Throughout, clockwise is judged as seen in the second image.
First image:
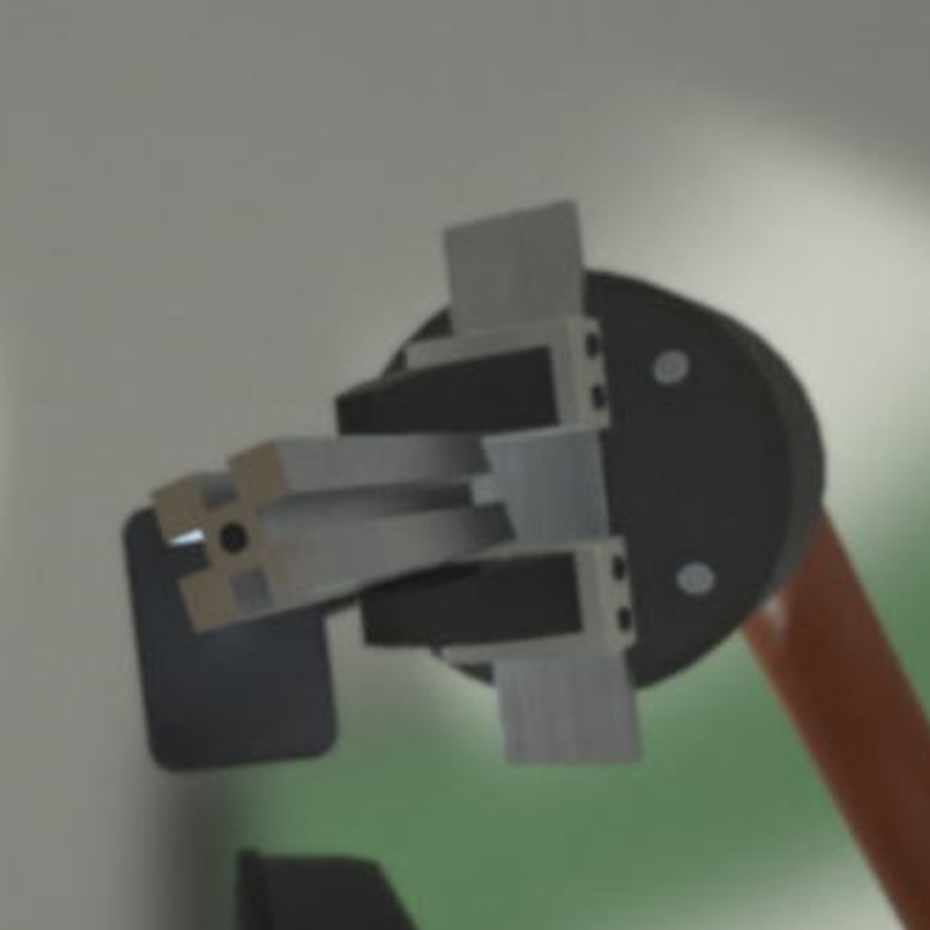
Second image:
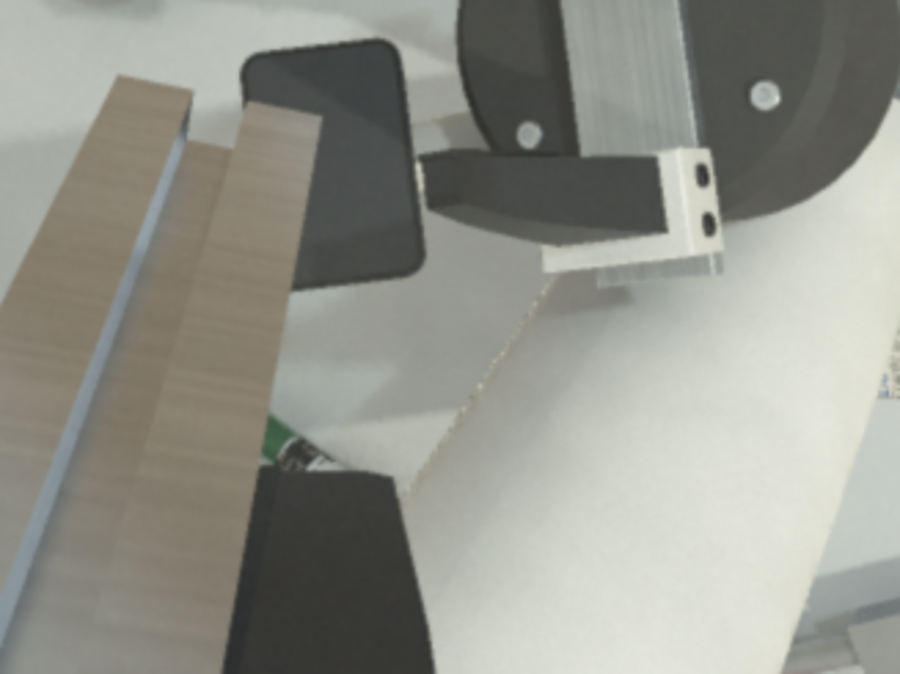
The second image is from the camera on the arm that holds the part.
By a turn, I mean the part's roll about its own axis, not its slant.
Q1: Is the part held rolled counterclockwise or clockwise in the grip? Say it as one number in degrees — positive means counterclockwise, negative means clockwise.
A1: -14
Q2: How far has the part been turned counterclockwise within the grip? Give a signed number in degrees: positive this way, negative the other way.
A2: -14
